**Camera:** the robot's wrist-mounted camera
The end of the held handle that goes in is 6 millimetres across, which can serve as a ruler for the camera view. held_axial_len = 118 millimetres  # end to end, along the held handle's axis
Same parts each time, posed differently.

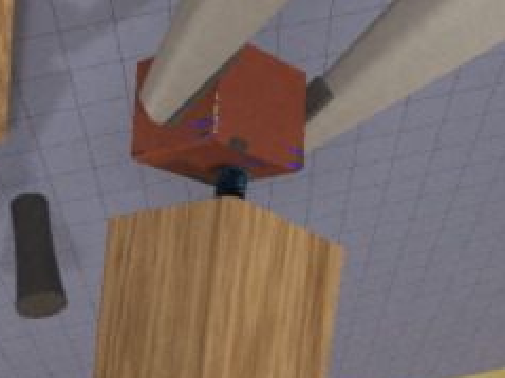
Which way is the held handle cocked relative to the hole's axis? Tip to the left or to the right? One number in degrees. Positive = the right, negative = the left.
4
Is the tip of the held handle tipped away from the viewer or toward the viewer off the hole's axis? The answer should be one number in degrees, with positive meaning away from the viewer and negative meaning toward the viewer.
4
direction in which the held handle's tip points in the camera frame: [0.14, -0.95, 0.28]

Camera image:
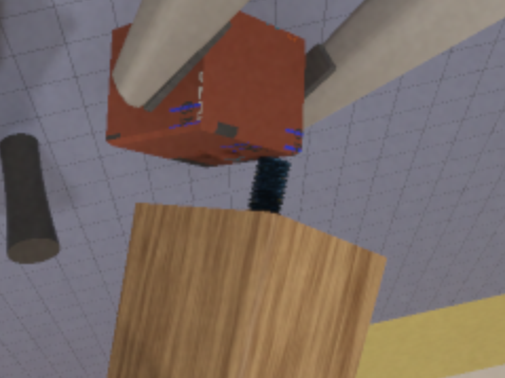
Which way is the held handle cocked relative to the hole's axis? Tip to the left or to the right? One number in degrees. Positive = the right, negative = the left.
10
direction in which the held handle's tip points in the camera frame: [0.22, -0.97, 0.11]

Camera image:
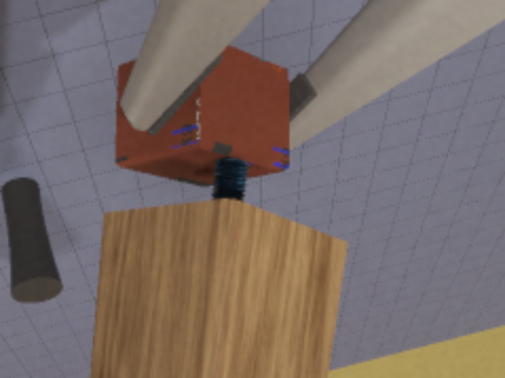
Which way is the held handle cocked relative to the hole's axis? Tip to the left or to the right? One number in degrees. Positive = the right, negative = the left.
6
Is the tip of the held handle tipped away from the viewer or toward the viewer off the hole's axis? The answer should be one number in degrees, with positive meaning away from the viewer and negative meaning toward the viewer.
2
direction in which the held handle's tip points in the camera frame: [0.13, -0.97, 0.21]

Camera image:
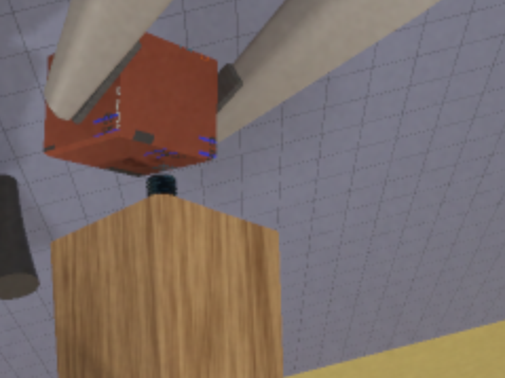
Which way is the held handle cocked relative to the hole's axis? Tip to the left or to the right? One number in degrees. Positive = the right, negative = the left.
-3
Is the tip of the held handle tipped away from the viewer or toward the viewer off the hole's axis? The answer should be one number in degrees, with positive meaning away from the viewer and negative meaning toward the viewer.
11
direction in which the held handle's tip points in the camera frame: [-0.03, -0.93, 0.37]

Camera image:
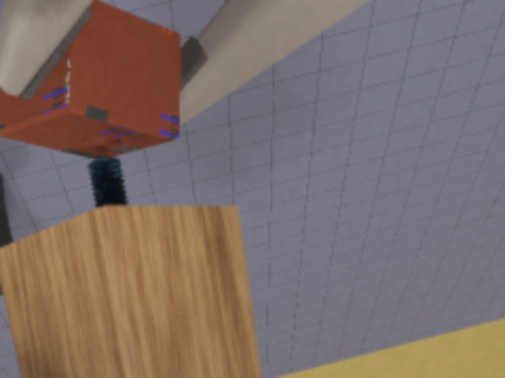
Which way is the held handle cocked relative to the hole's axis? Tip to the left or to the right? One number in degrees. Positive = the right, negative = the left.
-12
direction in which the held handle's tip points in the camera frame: [-0.18, -0.97, 0.17]

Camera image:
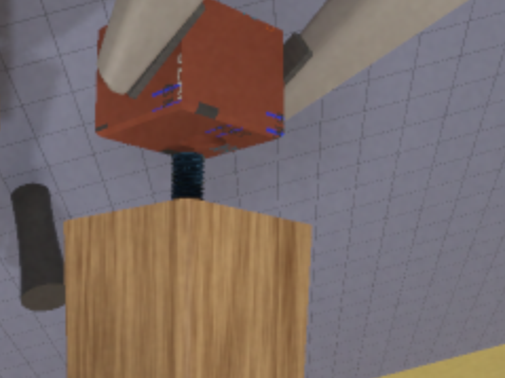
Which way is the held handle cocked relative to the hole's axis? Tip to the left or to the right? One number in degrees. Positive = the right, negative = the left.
0
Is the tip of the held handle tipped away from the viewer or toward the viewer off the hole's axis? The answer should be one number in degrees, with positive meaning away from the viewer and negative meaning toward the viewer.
-1
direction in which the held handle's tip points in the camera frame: [0.02, -0.98, 0.18]

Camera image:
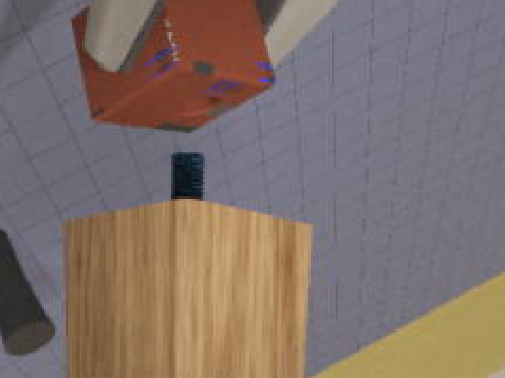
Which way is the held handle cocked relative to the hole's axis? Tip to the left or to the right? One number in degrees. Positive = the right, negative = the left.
14
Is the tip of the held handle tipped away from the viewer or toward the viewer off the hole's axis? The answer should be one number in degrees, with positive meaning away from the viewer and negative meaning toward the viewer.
-2
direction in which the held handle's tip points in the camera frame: [0.02, -0.98, 0.18]

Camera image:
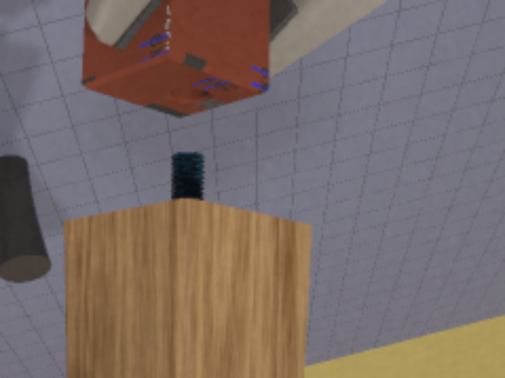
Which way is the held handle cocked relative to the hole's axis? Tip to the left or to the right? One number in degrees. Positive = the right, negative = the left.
0
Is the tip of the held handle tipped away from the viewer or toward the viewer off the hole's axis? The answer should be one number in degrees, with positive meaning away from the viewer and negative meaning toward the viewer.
0
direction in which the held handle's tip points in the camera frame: [0.02, -0.98, 0.18]
